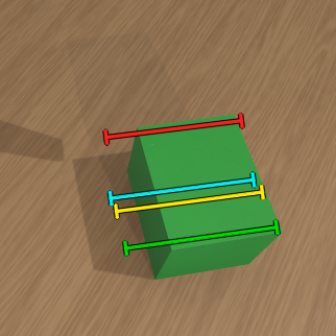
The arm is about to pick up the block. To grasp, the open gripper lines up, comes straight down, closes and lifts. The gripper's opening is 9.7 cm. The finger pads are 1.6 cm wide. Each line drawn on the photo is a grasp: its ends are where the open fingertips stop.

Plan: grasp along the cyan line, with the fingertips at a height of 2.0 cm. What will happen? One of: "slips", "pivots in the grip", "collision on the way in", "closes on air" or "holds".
holds
